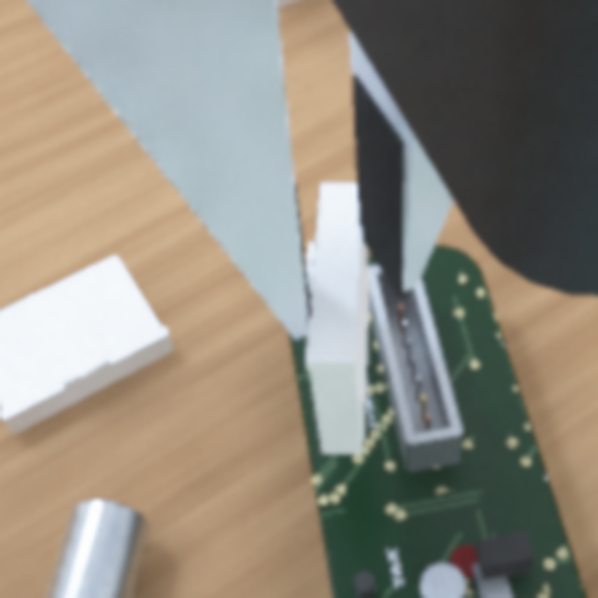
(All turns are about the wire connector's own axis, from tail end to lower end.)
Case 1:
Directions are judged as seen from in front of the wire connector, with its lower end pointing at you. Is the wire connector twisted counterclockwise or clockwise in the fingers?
Counterclockwise
